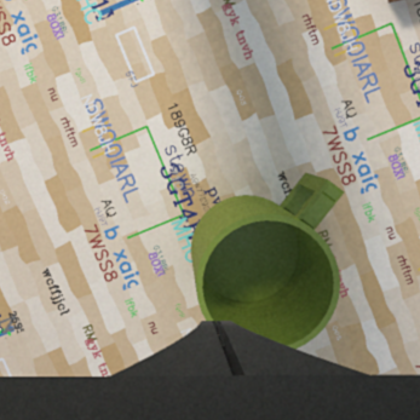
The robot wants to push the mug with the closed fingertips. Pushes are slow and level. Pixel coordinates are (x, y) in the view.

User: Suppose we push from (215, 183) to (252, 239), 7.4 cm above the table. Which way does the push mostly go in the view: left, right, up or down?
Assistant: down

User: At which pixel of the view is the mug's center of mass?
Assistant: (259, 255)

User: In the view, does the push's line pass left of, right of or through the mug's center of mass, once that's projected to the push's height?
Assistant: Through it

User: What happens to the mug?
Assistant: It slides along with almost no turn.
